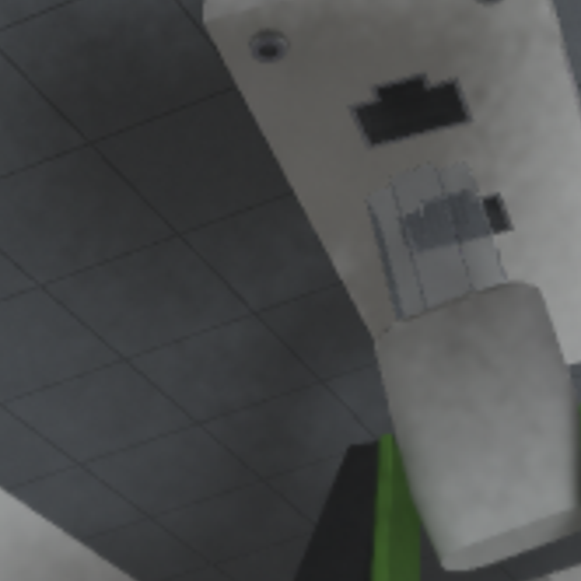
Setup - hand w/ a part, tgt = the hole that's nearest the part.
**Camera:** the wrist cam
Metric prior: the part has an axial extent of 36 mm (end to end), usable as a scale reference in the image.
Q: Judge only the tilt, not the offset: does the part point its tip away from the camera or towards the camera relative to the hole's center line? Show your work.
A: If it were straight, the part would be seen about 52° from end-on
It's seen about 64° from end-on
Its tail end leans 64 - 52 = 12° away from the camera, so its tip points towards the camera
Answer: towards
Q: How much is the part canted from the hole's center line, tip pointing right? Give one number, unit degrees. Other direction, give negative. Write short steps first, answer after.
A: Tip at [421, 189]
30 mm back along its center line: [502, 469]
If it were straight, that would be at [453, 454]
The difference has a component of 47.8 px right
At about 10.75 px/mm, that's 47.8 / 10.75 = 4.4 mm
Its tail end leans asin(4.4 / 30) = 8° that way, so its tip points left
Answer: -8
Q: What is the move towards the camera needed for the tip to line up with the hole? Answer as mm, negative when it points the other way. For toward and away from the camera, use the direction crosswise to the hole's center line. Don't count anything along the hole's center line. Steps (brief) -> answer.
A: Tip at [421, 189], hole at [411, 114]
Gap along the axis ≈ 11.6 mm
Pushed straight in, it lands at [412, 109]
Its miss has a component of 5.0 px towards the camera
Scale that way ≈ 5.73 px/mm
Offset = 5.0 / 5.73 = 0.9 mm
Answer: -0.9
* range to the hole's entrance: 15.2 cm
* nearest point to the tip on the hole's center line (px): [421, 194]
